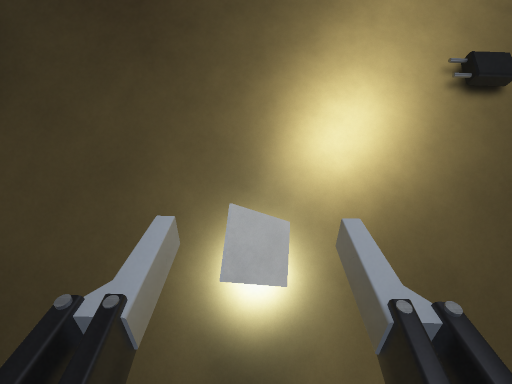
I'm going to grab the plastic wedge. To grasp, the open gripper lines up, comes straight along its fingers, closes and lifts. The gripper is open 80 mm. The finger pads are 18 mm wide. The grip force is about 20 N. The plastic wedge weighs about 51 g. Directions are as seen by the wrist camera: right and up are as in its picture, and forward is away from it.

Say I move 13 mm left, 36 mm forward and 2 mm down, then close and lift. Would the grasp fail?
Yes.

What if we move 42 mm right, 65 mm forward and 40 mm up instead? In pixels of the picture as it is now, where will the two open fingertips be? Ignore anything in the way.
(260, 164) and (366, 165)

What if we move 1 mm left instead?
(175, 230) and (335, 233)

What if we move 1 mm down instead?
(177, 232) and (338, 234)

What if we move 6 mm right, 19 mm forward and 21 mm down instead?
(198, 261) and (337, 264)

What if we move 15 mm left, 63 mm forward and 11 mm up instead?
(184, 202) and (291, 204)

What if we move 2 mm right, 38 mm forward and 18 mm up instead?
(199, 194) and (322, 196)

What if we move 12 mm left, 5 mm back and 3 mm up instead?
(149, 225) and (316, 227)

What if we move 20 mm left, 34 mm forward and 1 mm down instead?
(162, 224) and (288, 226)
